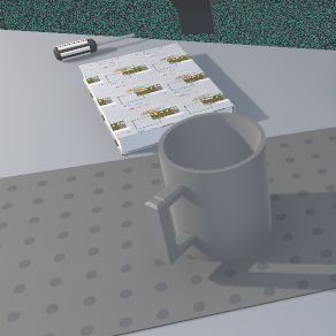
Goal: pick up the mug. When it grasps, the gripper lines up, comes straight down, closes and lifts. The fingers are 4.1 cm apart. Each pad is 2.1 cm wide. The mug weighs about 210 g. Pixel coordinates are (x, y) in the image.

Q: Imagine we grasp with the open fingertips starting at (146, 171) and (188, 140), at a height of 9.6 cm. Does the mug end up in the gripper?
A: No
